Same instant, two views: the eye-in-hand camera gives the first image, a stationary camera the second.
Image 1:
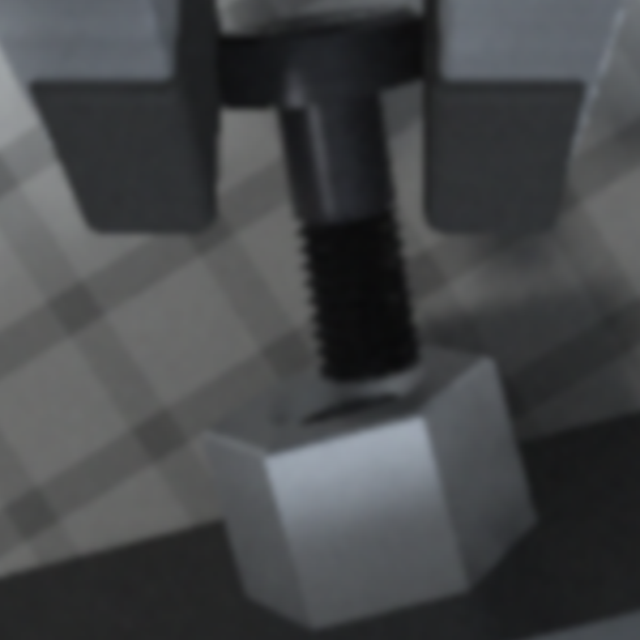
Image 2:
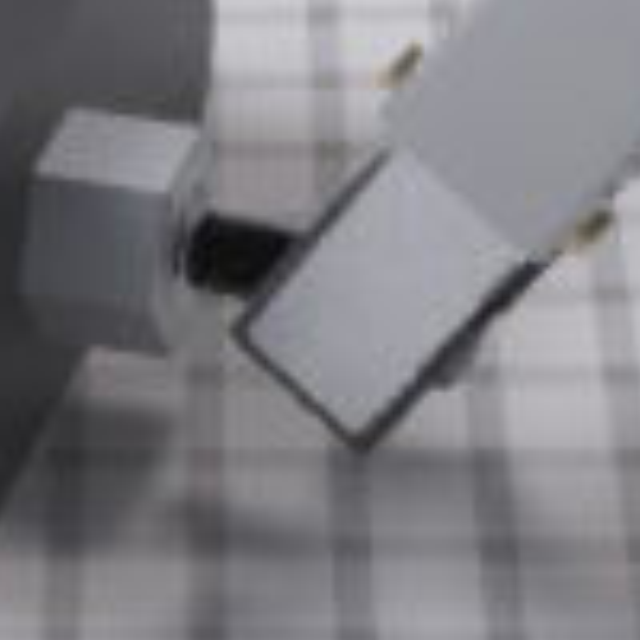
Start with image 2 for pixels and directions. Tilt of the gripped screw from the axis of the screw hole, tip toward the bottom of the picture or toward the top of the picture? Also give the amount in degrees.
up, 3°
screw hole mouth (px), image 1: (345, 393)
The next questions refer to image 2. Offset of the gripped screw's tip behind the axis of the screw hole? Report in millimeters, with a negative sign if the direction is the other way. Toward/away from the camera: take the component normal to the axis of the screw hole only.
-2.9
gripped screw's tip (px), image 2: (200, 249)
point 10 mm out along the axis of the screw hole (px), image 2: (294, 262)
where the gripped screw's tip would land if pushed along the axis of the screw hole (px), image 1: (377, 390)
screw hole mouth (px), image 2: (190, 245)
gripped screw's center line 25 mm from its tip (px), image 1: (317, 34)
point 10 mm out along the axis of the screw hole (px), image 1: (309, 266)
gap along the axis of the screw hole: 1.7 mm
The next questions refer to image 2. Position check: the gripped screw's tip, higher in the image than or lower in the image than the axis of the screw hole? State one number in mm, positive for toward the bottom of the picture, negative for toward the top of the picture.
0.2
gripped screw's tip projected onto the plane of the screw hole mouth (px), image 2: (182, 246)
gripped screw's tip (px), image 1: (371, 368)
